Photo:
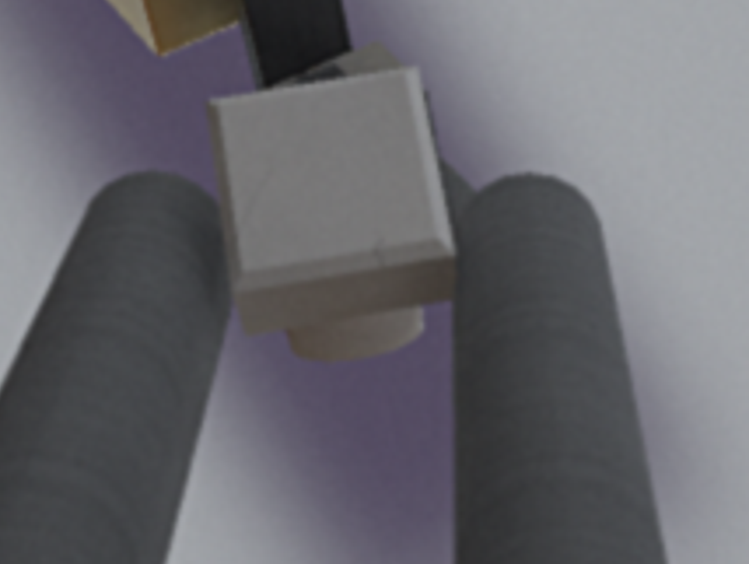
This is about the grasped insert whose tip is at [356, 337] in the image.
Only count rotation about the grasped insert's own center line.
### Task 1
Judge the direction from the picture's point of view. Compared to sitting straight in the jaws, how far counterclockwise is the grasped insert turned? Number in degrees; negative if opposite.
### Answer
+10.2
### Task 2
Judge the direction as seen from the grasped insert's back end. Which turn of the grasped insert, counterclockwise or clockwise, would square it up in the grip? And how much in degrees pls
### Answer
clockwise, 10.2°
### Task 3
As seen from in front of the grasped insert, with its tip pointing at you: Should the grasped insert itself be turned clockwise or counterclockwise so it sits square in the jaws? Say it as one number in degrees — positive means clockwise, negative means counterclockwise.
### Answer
-10.2
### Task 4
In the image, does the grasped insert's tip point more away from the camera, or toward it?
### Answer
away
